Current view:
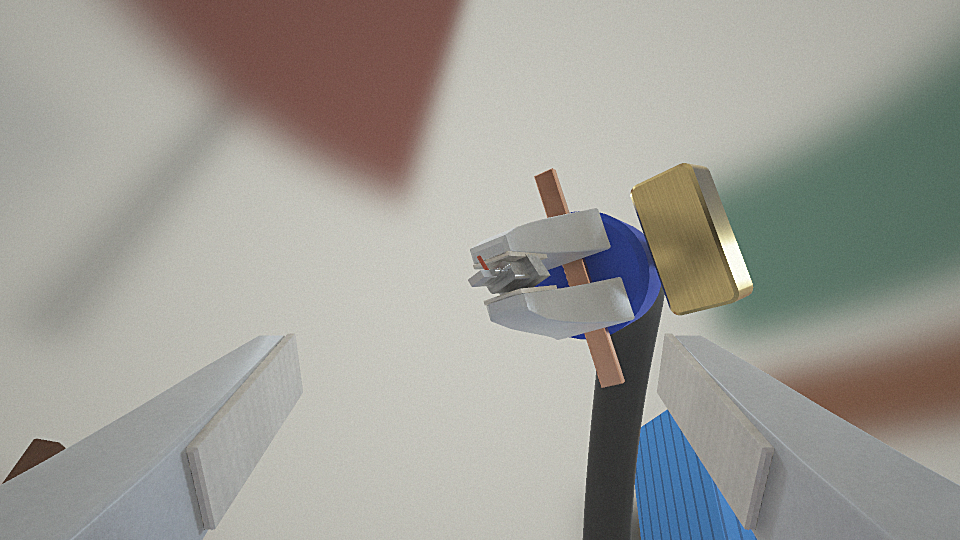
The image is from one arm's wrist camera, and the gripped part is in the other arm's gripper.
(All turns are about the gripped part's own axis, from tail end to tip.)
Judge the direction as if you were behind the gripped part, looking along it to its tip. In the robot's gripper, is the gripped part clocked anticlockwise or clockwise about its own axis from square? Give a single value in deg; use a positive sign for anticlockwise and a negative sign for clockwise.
-16
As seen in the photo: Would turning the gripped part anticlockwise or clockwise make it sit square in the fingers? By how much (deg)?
16° clockwise
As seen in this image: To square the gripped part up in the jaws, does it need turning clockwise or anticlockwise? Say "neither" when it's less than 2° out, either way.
clockwise
